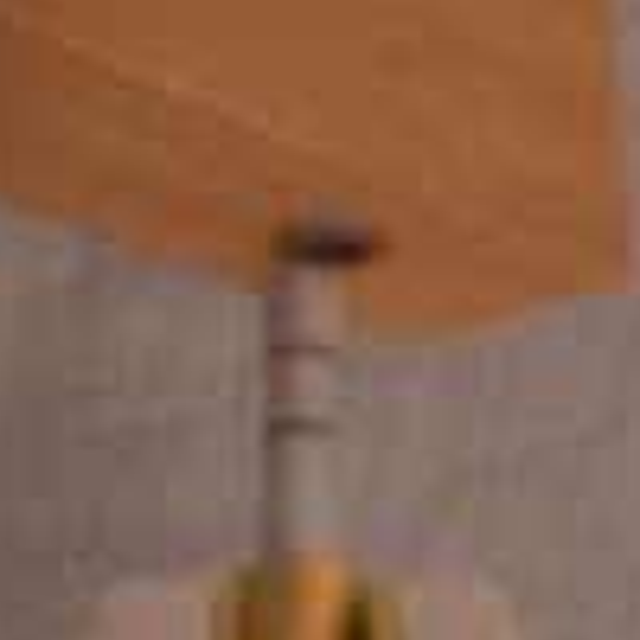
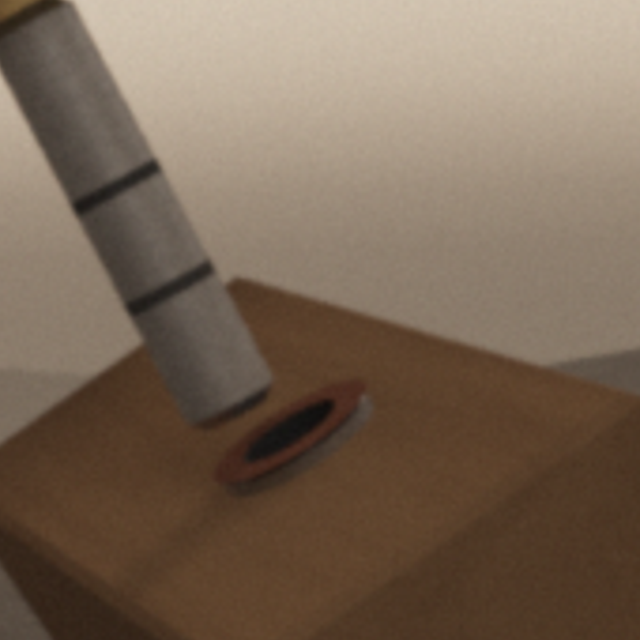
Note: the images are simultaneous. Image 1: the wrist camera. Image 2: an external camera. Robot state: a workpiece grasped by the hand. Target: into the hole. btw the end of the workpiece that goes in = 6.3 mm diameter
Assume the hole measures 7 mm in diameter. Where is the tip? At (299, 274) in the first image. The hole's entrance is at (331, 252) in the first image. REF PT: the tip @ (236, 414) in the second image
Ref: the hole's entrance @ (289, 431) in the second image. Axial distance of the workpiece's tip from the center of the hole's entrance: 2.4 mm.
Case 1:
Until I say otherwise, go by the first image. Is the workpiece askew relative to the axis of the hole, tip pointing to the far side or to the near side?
Far side
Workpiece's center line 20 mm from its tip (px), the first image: (300, 473)
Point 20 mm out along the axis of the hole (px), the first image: (336, 462)
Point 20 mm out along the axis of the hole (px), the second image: (124, 180)
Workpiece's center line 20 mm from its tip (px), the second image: (94, 146)
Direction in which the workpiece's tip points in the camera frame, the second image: [0.48, 0.88, 0.06]
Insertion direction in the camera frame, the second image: [0.57, 0.79, 0.21]
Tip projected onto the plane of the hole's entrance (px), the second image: (255, 443)
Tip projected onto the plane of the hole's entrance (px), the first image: (299, 250)
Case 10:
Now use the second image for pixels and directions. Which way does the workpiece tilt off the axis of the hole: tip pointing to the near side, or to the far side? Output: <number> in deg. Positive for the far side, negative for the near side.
-10
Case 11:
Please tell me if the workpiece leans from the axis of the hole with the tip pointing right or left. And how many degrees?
5° left
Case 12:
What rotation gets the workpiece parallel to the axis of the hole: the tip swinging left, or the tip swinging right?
Right
